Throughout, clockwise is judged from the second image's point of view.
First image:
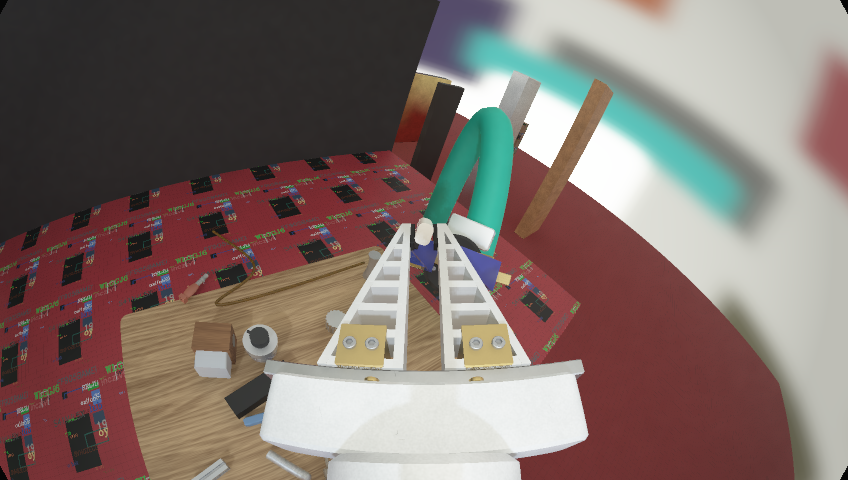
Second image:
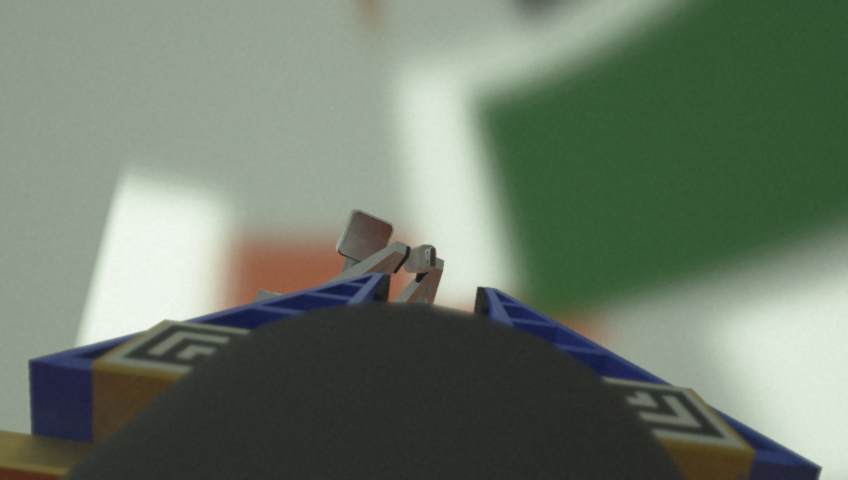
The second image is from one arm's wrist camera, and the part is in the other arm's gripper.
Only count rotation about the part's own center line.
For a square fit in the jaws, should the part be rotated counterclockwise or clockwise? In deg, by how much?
19° clockwise
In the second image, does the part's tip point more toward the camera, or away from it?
Toward
